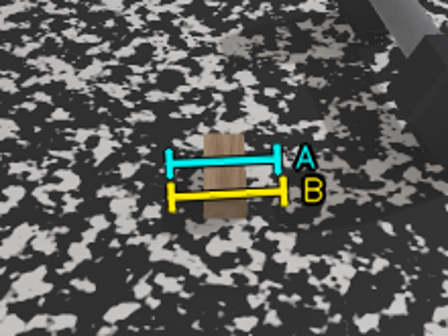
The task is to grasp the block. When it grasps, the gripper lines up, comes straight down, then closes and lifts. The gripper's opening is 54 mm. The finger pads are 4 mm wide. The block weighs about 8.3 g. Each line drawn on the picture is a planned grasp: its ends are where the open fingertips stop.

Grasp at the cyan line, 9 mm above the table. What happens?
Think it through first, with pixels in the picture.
Open fingertips: (169, 163) and (277, 158)
Way in: clear.
The fingers overlap it by 6 mm from their tips.
Width at the pads: 20 mm
Once gripped, the pads press on it head-on.
Weight: about 8.3 g
Center of mass: (224, 174), 9 mm horizontally from the middle of where it's gripped
The pads can hold that.
Answer: It's held firmly, and lifts cleanly.
